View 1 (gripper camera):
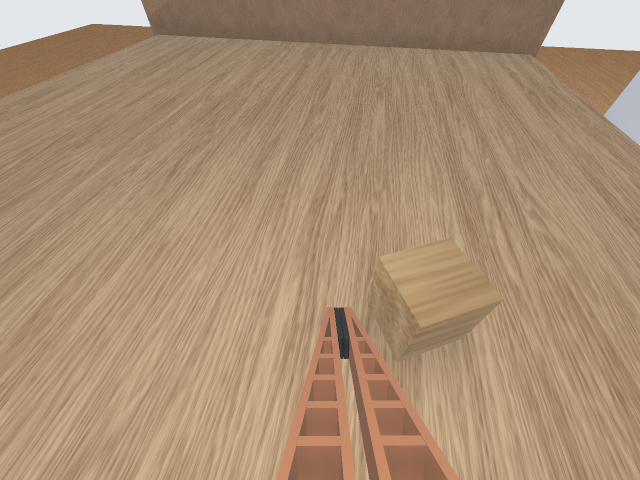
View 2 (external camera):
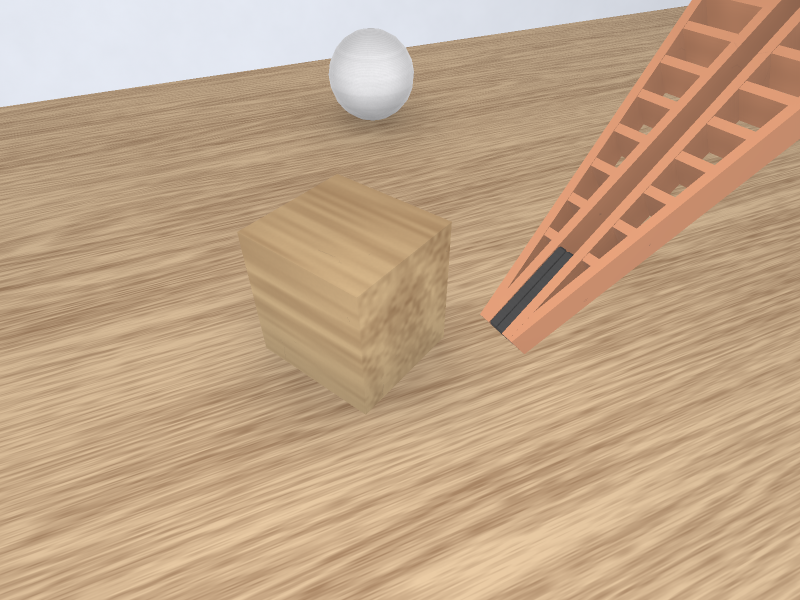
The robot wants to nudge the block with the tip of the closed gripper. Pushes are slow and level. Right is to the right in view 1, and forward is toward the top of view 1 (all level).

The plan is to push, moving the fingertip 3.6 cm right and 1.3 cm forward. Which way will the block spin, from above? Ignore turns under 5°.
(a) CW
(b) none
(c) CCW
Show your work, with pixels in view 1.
The push goes from [338, 316] to [406, 293].
In view 1, it goes mostly right.
The center of mass is at [423, 300]. Projected to the push's height, it's at [430, 287].
The push's line passes through the center of mass.
Pushing right, through the center of mass, slides it with almost no turn.
Answer: b

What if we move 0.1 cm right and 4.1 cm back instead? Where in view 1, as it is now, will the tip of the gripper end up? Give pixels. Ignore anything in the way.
[345, 414]

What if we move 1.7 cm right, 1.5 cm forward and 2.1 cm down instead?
[363, 308]

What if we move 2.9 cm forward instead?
[336, 268]

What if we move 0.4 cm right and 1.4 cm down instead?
[343, 328]

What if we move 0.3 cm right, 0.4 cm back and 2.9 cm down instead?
[341, 345]
